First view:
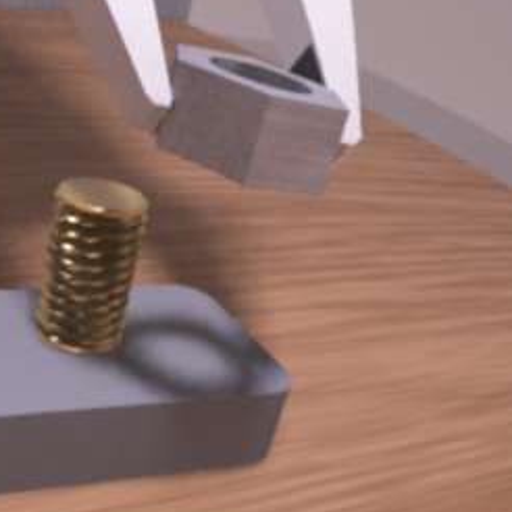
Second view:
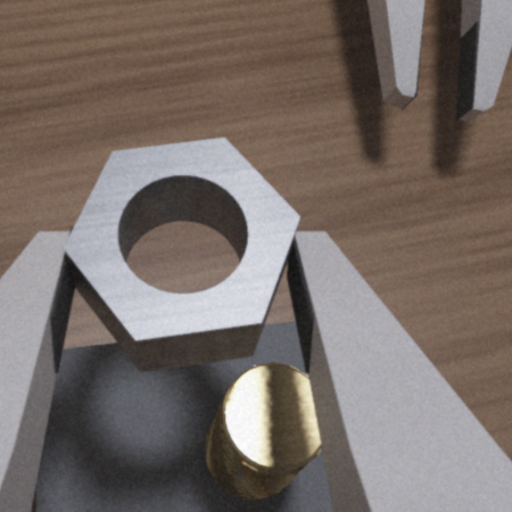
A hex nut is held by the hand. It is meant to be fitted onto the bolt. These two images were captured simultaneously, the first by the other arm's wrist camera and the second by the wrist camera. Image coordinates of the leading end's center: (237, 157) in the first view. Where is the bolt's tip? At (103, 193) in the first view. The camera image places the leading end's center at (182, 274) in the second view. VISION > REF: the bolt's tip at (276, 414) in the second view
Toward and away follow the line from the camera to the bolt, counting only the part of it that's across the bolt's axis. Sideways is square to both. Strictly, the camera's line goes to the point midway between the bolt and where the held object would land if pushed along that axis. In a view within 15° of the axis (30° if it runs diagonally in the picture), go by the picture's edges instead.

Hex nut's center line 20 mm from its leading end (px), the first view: (260, 76)
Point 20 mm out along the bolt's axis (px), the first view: (117, 118)
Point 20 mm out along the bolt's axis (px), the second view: (293, 390)
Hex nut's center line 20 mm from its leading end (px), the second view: (182, 233)
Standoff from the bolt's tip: 20.5 mm
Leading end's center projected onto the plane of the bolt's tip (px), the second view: (176, 308)
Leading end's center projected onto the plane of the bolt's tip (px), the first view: (218, 237)

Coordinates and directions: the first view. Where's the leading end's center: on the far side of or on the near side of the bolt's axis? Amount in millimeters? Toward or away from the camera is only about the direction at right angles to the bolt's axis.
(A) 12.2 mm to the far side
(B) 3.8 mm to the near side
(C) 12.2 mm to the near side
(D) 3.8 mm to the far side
C

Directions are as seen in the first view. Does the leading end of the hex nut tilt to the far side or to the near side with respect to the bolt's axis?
Near side

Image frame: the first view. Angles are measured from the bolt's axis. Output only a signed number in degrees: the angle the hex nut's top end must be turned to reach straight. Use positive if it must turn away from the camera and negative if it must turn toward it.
-2

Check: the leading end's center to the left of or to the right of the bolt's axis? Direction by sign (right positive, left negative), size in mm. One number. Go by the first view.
29.4

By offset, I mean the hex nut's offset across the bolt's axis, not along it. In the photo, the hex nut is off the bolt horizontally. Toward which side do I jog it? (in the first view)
The left side
